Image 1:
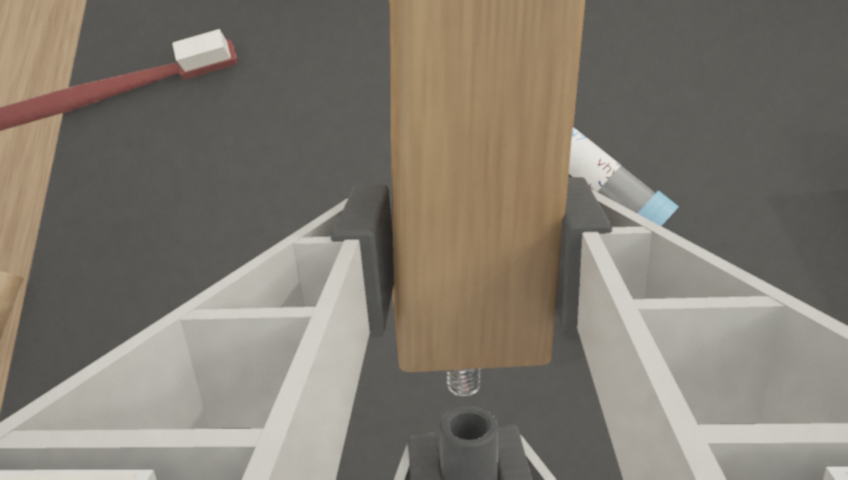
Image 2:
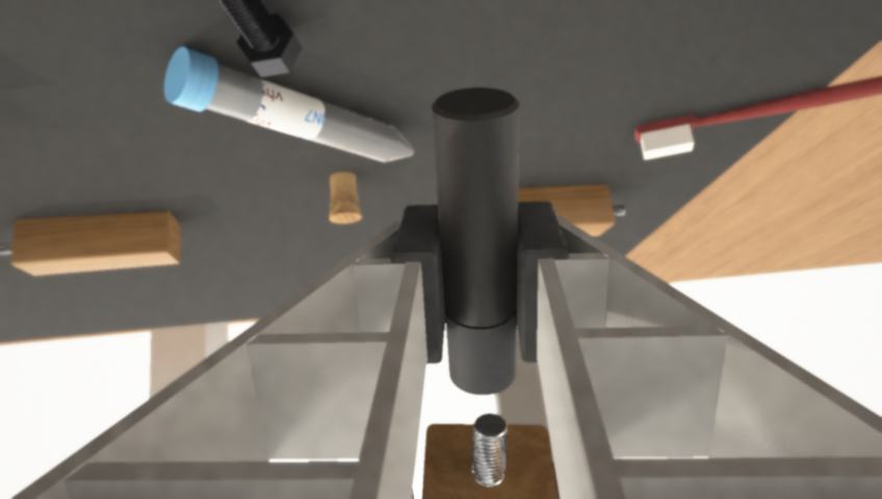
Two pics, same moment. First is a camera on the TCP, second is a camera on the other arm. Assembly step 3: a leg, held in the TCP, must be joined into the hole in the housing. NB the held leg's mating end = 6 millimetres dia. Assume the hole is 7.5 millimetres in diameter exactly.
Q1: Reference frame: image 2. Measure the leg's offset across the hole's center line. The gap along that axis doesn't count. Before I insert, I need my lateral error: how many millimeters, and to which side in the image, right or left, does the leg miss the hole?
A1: 1.2 mm, right

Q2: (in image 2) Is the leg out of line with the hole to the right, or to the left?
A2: right

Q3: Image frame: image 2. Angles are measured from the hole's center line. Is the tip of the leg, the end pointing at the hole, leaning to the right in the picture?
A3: Yes

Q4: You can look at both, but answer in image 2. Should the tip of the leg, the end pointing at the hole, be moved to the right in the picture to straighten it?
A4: No

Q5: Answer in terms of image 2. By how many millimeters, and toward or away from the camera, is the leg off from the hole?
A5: 1.8 mm toward the camera.

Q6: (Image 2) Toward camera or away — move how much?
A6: 1.8 mm away from the camera.
